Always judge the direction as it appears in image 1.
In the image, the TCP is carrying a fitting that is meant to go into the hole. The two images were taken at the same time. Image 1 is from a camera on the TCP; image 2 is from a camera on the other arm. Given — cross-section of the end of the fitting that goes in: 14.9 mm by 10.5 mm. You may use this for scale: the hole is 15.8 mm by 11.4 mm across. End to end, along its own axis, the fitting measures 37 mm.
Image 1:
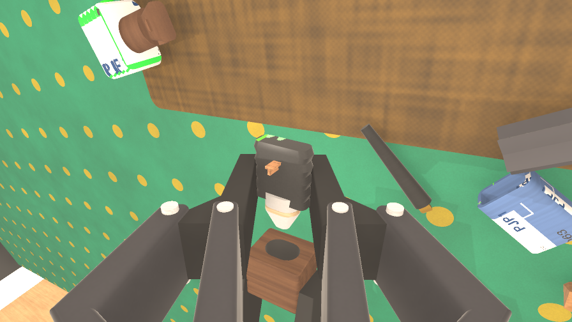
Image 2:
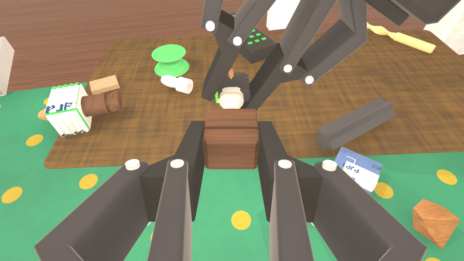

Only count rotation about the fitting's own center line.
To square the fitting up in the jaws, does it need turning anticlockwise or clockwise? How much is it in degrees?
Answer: Anticlockwise, 32°

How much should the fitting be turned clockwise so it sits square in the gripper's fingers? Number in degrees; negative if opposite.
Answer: -32
